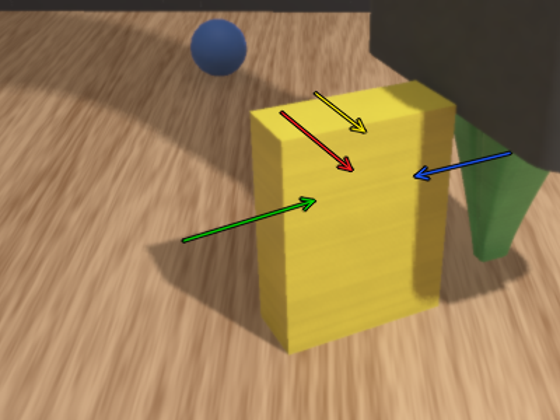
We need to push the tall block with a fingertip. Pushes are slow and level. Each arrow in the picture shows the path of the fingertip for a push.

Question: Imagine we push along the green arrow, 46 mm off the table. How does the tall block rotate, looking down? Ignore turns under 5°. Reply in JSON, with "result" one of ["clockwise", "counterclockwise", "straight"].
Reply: {"result": "straight"}
